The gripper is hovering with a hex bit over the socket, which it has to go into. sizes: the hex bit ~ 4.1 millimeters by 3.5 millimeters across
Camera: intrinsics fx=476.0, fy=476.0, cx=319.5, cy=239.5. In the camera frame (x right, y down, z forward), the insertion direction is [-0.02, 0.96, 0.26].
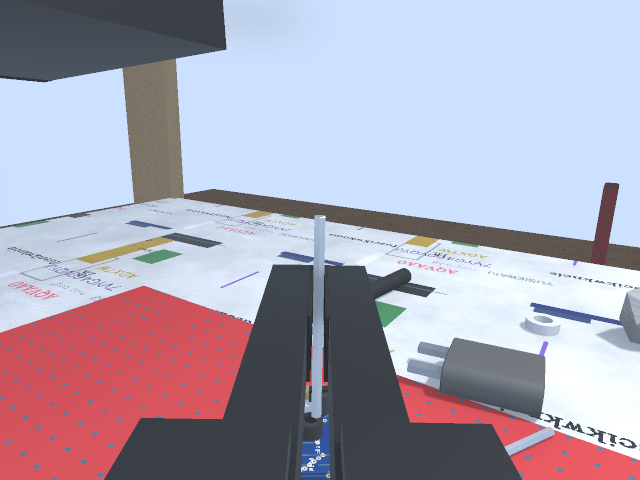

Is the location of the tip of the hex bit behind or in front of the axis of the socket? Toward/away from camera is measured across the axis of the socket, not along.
Behind
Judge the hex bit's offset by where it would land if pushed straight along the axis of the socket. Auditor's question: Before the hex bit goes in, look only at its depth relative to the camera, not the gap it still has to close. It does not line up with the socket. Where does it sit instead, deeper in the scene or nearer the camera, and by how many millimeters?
Deeper in the scene, 2.0 mm
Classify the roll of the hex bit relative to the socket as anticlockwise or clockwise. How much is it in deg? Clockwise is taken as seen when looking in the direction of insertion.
Hard to tell from this view: probably between 24° clockwise and 9° anticlockwise. A closer look or another angle would help.
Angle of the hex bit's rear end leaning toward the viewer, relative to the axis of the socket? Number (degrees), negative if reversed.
0
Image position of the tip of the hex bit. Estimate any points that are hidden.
[316, 415]
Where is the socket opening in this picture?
[311, 419]
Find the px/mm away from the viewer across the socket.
1.7
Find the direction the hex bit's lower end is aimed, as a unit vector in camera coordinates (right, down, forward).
[-0.02, 0.96, 0.26]
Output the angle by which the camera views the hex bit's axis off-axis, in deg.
54°
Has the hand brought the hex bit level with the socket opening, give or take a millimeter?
Yes
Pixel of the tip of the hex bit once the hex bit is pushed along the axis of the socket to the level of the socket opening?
[316, 415]
